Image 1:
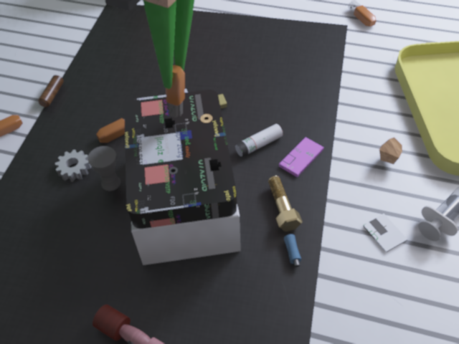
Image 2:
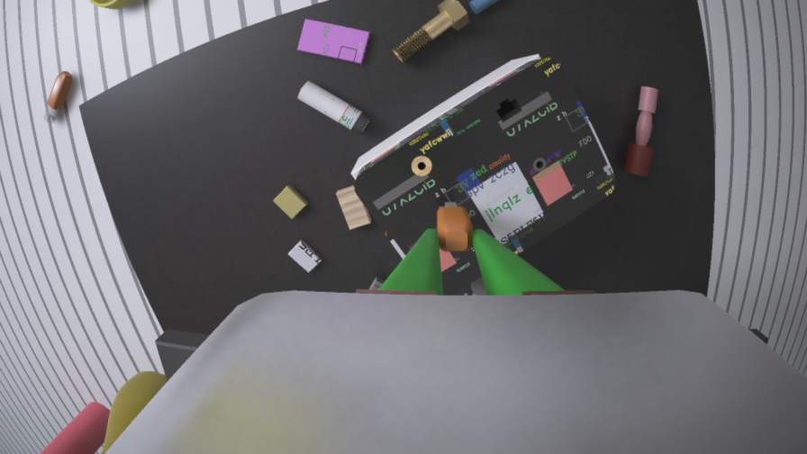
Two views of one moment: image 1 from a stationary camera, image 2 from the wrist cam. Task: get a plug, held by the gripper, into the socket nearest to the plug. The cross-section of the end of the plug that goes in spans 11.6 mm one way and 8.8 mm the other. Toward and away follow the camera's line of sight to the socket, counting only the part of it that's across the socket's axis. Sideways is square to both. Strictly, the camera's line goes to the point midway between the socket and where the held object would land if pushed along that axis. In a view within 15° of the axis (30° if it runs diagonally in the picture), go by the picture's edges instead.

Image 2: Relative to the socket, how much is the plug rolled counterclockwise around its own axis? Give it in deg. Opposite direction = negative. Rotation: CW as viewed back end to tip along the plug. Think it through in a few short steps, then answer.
Across its tip, its midline runs from (438, 212) to (462, 212)
Matched to the socket, that would run from (440, 218) to (460, 206)
So it's rolled about 31° clockwise
Final answer: -31
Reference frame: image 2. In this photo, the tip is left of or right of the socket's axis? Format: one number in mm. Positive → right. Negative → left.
-1.3
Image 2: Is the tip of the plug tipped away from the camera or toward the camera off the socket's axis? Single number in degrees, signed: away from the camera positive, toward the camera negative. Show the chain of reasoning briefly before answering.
If it were straight, the plug would be seen about 19° from end-on
It's seen about 14° from end-on
Its back end leans 19 - 14 = 5° toward the camera, so its tip points away from the camera
Final answer: 5
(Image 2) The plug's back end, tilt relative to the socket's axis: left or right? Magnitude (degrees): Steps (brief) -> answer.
Tip at (450, 212)
30 mm back along its center line: (454, 229)
If it were straight, that would be at (459, 233)
The difference has a component of 3.3 px left
At about 2.33 px/mm, that's 3.3 / 2.33 = 1.4 mm
Its back end leans asin(1.4 / 30) = 3° that way, so its tip points right
Final answer: Left, 3°
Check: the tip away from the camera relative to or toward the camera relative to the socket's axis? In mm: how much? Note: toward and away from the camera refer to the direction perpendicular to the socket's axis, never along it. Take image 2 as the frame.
Toward, 7.7 mm
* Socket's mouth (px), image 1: (168, 123)
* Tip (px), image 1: (175, 112)
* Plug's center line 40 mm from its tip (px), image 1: (174, 75)
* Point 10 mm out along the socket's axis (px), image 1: (167, 115)
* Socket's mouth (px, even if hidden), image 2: (455, 217)
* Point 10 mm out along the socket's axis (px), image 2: (458, 224)
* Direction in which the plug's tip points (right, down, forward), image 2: [0.06, -0.26, 0.96]
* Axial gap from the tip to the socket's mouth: 11.3 mm
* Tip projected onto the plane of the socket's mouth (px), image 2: (447, 206)
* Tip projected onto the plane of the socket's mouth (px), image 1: (177, 122)
